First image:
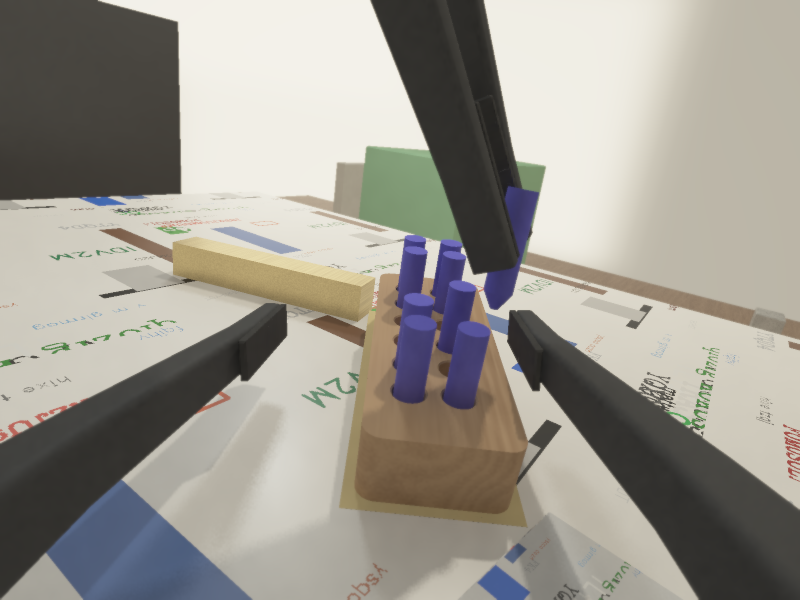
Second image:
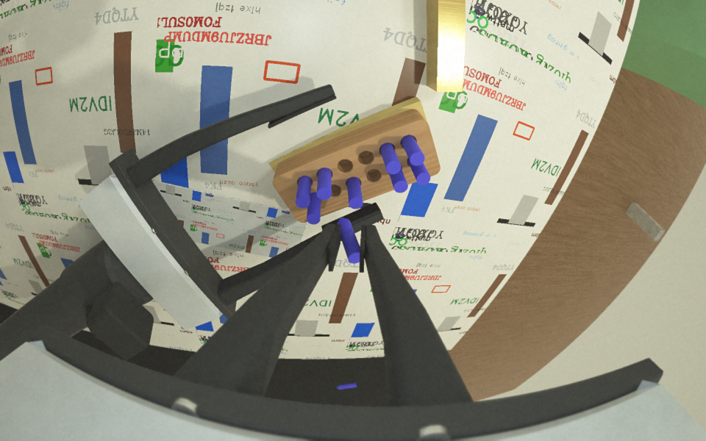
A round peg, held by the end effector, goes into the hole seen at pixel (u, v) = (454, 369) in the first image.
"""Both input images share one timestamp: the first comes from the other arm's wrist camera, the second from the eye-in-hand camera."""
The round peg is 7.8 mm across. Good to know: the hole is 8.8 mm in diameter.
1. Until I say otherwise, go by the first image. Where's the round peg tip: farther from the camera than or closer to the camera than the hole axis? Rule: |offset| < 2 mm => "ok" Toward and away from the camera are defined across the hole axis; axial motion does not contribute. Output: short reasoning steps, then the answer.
The first image: tip at (493, 308), hole at (454, 369)
The second image: tip at (341, 218), hole at (333, 191)
Let g be the gap along the axis, d the offset away from the first image's camera, and s the offset to the right in the first image
s ≈ 6.6 mm
In the first image it looks 17.7 mm out along the axis: 0.85 g + 0.52 d - 0.01 s = 17.7
In the second image it looks 4.0 mm across the axis (right is positive): 0.98 d + 0.18 s = 4.0
Solving: g = 19.1 mm, d = 2.9 mm
=> Farther

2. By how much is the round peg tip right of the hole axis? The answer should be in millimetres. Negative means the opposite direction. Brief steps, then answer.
Tip at (493, 308), hole at (454, 369)
Gap along the axis ≈ 19.1 mm
Pushed straight in, it lands at (479, 369)
Its miss has a component of 24.2 px right
Scale that way ≈ 3.65 px/mm
Offset = 24.2 / 3.65 = 6.6 mm
=> 6.6

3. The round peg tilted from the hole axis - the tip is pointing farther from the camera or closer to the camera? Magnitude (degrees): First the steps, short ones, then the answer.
If it were straight, the round peg would be seen about 66° from end-on
It's seen about 77° from end-on
Its tail end leans 77 - 66 = 11° farther from the camera, so its tip points closer to the camera
=> 11° closer
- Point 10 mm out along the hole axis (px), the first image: (461, 338)
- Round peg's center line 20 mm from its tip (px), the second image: (350, 242)
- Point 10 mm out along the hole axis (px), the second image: (334, 200)
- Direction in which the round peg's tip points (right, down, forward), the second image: [-0.25, -0.61, 0.75]
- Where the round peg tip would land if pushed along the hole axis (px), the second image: (340, 199)
